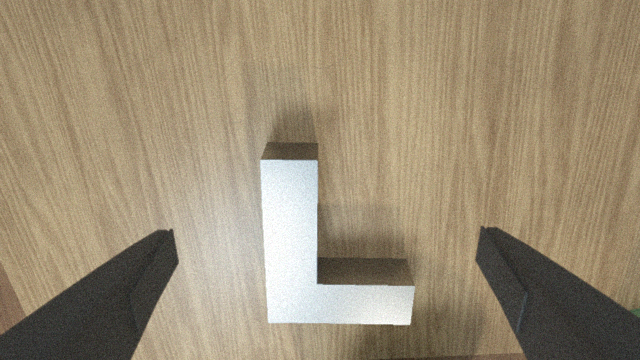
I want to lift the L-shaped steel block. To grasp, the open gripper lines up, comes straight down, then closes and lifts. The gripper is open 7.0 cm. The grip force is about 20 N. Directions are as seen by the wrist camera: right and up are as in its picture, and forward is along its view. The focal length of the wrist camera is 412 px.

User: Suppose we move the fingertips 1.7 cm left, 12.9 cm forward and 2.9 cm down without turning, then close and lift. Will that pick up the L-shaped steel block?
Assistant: Yes.

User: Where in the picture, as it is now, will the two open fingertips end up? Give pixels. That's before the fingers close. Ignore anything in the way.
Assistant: (226, 260) and (355, 259)

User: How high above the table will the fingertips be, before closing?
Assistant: 1.6 cm

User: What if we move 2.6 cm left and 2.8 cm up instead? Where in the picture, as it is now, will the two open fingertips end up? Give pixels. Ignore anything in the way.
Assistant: (63, 124) and (363, 121)

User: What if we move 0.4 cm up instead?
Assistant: (176, 227) and (477, 225)

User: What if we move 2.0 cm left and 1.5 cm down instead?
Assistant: (90, 308) and (390, 306)

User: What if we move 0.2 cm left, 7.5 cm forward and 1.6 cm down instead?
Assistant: (235, 254) and (404, 253)

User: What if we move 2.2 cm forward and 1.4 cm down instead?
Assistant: (202, 283) and (448, 282)

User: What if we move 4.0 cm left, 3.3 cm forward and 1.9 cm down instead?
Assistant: (85, 290) and (307, 288)

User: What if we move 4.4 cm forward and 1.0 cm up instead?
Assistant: (221, 197) and (428, 195)

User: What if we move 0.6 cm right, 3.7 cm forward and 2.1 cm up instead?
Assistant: (233, 162) and (451, 159)
